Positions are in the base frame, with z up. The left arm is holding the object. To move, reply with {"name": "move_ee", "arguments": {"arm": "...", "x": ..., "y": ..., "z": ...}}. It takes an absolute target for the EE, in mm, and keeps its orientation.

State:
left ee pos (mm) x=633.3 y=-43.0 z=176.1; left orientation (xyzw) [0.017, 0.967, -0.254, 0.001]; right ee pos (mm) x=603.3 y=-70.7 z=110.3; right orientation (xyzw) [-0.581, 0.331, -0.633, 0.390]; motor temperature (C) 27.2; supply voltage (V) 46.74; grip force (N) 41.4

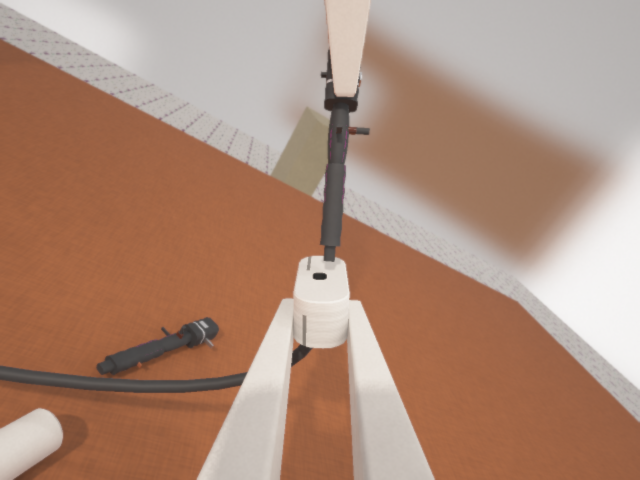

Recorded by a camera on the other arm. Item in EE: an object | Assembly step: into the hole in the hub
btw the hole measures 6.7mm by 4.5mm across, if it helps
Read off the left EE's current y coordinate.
-43.0
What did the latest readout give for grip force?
41.4 N
